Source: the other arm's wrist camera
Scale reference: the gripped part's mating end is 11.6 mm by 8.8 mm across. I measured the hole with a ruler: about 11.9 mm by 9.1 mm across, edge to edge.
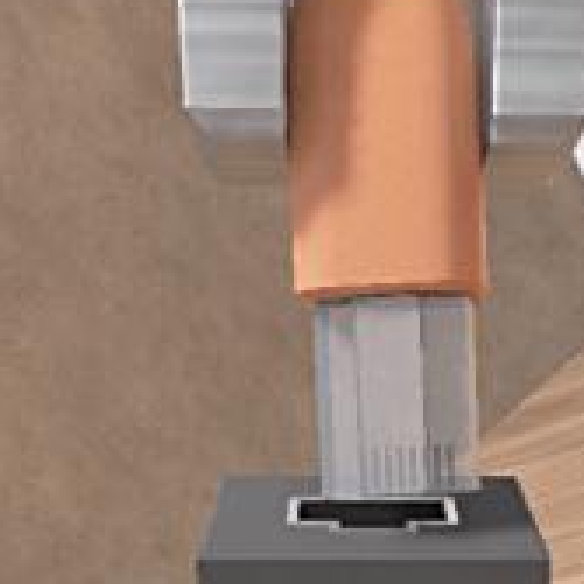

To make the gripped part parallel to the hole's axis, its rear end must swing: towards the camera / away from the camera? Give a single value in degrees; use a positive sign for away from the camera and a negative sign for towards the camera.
-14
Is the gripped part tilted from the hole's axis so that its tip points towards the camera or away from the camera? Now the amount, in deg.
Towards, 14°
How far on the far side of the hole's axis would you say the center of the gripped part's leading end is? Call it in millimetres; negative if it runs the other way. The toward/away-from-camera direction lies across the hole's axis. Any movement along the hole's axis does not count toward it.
-2.8
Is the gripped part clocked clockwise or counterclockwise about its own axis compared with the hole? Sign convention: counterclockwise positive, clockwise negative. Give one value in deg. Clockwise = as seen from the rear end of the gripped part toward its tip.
-9
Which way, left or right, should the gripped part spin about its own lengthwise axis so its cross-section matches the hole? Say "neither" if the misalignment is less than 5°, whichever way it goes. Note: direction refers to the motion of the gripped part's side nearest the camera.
Right
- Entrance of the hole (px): (372, 510)
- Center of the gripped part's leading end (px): (402, 495)
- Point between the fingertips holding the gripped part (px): (386, 166)
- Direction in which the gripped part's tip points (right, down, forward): [0.04, 1.00, 0.08]
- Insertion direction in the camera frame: [-0.01, 0.95, 0.31]
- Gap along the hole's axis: 1.9 mm
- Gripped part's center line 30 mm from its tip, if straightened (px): (406, 92)
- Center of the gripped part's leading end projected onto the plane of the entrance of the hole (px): (402, 519)
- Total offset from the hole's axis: 3.7 mm
